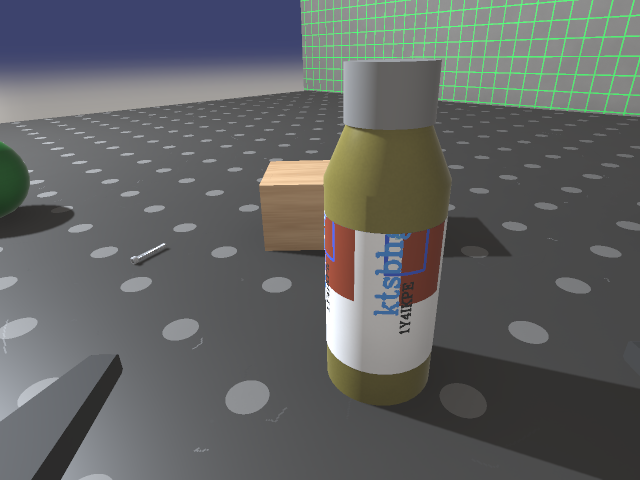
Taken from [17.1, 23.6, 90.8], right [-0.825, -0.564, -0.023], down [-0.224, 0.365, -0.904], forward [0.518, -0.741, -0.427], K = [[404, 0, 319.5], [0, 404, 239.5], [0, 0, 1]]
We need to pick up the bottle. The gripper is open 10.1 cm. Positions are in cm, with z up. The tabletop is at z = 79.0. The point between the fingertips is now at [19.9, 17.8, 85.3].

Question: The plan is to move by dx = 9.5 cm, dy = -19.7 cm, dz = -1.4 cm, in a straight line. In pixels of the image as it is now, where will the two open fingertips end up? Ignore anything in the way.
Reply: [309, 159] and [454, 155]

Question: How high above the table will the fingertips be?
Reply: 4.9 cm

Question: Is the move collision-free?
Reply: No

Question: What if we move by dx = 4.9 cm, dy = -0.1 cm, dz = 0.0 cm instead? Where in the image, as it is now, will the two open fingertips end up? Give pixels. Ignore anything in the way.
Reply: [16, 289] and [397, 279]
